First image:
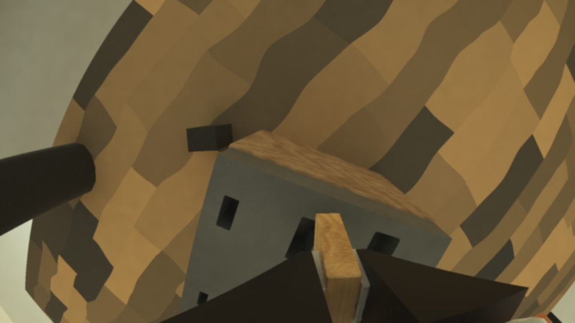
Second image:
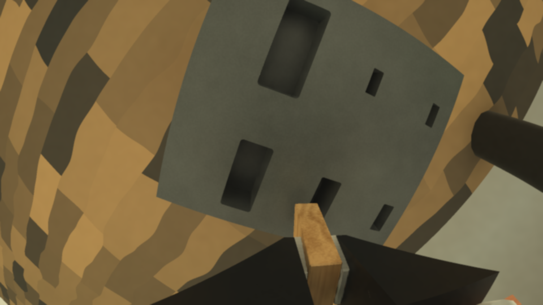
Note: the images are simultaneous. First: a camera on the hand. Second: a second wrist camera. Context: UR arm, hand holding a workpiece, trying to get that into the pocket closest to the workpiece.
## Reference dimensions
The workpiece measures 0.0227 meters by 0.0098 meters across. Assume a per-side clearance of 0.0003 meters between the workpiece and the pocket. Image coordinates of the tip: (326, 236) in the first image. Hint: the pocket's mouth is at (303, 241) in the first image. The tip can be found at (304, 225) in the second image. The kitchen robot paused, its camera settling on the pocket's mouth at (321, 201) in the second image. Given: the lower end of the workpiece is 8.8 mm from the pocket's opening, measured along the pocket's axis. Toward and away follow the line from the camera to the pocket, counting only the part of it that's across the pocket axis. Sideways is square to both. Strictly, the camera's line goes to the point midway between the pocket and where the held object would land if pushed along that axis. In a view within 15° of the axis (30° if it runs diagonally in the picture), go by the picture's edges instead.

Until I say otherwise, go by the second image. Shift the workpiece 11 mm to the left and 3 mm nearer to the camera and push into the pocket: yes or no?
No. That move goes the wrong way. Tilt the workpiece's back end 4° further from the camera, pivoting on its tip. Twist it 20° clockwise, as seen from its back end. Move the workpiece 11 mm to the right and 3 mm nearer to the camera. Then push it straight in.
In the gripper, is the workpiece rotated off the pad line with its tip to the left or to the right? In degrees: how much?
1° left
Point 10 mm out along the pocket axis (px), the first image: (303, 252)
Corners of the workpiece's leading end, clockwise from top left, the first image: (316, 214), (338, 213), (334, 257), (314, 257)
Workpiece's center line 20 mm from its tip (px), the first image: (332, 265)
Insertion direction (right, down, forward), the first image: [0.05, -0.19, 0.98]
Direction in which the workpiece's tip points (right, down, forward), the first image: [0.02, -0.25, 0.97]
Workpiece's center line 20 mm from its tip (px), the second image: (312, 252)
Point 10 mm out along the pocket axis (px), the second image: (327, 212)
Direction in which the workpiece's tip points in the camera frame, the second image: [-0.02, -0.25, 0.97]
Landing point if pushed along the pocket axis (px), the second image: (301, 215)
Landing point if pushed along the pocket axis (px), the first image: (324, 228)
